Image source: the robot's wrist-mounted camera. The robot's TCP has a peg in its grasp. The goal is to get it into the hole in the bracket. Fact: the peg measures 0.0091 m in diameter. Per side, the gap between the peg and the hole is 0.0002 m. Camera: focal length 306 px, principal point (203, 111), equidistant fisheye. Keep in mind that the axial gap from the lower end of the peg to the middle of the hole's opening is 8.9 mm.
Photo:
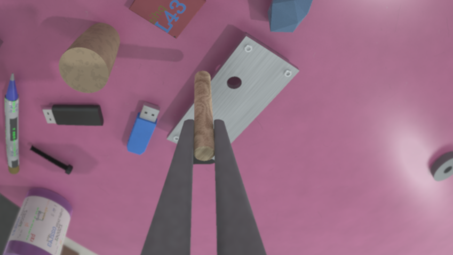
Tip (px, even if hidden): (202, 76)
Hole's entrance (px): (234, 82)
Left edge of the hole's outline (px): (226, 83)
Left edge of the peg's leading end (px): (195, 77)
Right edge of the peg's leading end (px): (209, 76)
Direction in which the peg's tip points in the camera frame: [-0.02, -0.63, 0.78]
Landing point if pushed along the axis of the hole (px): (202, 68)
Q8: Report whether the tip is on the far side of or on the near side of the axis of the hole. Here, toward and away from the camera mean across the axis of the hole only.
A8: Near side
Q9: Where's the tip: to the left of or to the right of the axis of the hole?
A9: Left
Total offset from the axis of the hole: 2.22 cm
